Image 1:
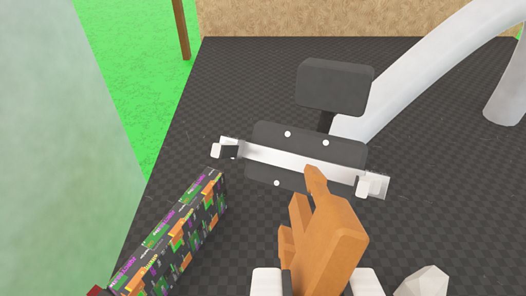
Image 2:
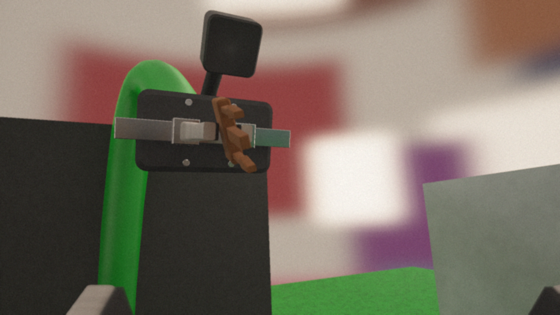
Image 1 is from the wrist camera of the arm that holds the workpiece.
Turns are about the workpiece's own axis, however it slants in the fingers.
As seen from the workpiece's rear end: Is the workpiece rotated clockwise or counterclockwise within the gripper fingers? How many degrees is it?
19° clockwise
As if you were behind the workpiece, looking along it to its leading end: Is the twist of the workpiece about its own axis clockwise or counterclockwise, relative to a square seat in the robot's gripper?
clockwise
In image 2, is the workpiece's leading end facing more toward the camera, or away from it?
toward
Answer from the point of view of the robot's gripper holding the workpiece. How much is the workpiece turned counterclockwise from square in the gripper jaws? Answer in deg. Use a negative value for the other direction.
-19
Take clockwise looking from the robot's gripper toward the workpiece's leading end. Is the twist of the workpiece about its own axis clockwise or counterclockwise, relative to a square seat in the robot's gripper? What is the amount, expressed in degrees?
19° clockwise
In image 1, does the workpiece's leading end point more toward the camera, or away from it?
away
